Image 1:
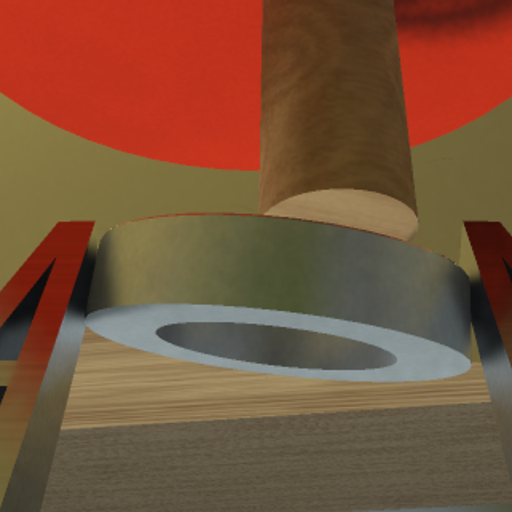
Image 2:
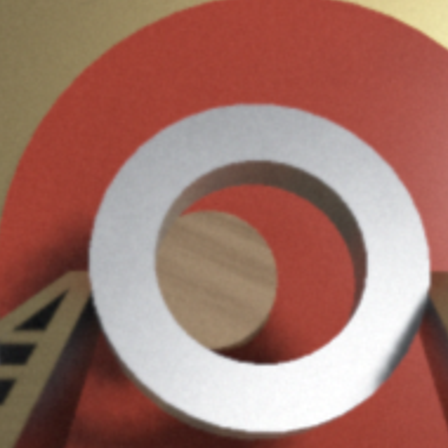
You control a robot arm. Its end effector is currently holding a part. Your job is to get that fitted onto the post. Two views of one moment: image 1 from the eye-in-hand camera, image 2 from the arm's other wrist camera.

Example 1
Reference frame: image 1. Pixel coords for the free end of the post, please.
[338, 228]
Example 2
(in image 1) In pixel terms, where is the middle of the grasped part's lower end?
[283, 267]
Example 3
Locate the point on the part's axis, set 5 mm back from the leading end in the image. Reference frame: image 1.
[279, 310]
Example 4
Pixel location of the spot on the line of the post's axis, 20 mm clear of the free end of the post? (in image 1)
[346, 396]
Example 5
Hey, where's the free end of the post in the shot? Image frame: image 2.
[207, 279]
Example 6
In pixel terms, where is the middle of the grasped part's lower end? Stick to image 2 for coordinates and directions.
[255, 278]
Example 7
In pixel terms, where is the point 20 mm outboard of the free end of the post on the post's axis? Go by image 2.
[199, 267]
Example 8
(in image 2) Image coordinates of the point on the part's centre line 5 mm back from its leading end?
[259, 268]
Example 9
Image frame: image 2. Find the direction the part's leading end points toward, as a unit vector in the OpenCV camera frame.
[-0.10, 0.27, 0.96]
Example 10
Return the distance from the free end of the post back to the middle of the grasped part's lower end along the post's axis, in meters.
0.0052 m
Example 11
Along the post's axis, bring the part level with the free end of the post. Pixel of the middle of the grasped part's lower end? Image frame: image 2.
[255, 281]
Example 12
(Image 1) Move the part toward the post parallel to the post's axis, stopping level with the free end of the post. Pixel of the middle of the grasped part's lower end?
[283, 227]
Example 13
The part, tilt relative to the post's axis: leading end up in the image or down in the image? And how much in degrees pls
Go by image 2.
Down, 11.7°
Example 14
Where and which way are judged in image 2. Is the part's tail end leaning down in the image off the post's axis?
No
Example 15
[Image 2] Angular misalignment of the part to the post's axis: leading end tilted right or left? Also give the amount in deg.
Left, 6.0°
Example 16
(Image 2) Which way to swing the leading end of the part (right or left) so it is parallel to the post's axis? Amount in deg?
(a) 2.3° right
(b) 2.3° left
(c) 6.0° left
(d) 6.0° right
d
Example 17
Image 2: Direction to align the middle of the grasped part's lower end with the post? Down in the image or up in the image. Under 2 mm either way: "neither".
neither
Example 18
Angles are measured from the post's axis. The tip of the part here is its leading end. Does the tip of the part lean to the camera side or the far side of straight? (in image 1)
It leans to the camera side, by 11.5°.
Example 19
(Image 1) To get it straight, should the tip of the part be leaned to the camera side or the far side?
Lean it 11.5° to the far side.
